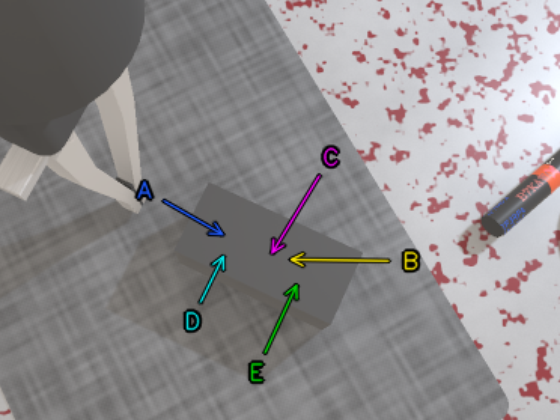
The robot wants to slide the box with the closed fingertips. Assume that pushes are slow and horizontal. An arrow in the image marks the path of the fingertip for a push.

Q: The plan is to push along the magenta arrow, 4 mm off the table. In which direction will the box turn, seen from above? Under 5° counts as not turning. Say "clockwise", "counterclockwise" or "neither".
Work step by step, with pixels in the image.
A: The push goes from [319, 175] to [272, 252].
In the image, it goes mostly down.
The center of mass is at [267, 258]. Projected to the push's height, it's at [266, 263].
The push's line passes through the center of mass.
Pushing down, through the center of mass, slides it with almost no turn.
Answer: neither
